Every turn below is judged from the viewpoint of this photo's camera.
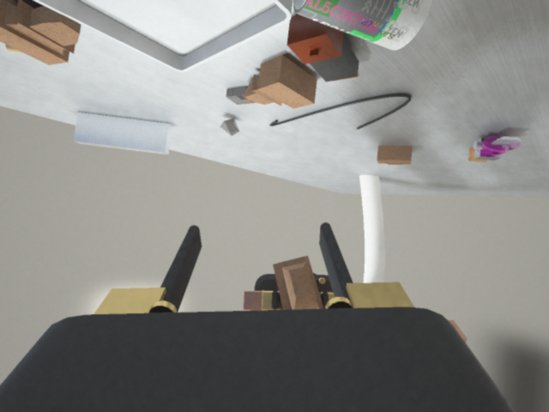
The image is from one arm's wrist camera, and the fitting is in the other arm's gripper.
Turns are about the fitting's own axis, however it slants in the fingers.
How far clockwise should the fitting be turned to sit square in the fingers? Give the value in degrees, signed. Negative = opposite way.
+15
